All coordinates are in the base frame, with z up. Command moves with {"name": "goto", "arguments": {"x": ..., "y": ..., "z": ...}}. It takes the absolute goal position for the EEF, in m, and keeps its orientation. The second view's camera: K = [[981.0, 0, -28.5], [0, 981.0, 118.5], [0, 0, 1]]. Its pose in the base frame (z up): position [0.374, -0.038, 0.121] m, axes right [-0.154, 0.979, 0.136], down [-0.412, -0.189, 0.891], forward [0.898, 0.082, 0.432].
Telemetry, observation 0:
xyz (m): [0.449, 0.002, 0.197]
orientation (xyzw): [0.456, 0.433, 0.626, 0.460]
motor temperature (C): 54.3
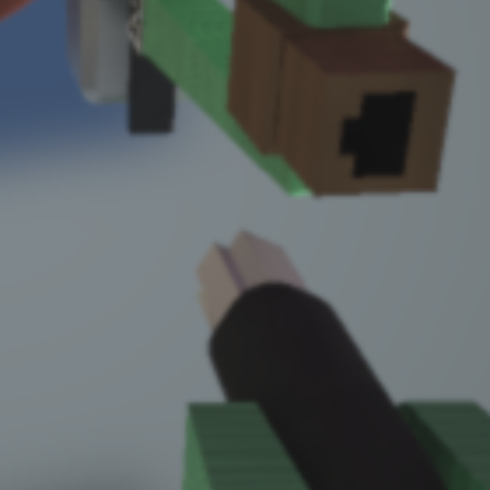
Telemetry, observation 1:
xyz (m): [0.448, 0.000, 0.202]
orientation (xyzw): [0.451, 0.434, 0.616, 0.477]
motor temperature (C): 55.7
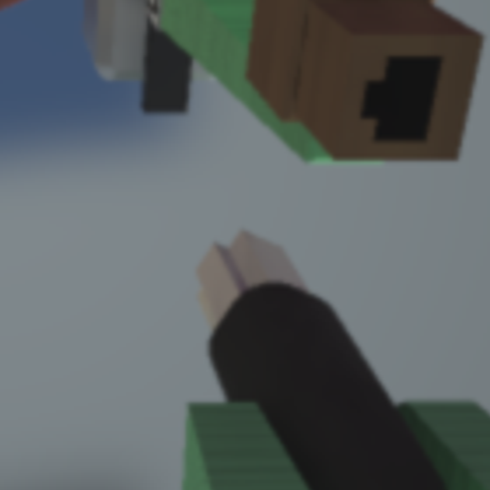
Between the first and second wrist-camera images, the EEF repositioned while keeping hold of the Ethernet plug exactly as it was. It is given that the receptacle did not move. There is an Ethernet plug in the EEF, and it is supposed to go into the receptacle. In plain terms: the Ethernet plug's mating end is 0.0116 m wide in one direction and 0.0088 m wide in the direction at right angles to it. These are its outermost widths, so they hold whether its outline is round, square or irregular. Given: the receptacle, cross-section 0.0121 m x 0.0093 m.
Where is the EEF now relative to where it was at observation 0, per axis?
[-0.001, -0.002, 0.005]
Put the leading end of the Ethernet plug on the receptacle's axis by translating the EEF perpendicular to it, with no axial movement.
{"name": "goto", "arguments": {"x": 0.446, "y": 0.023, "z": 0.181}}
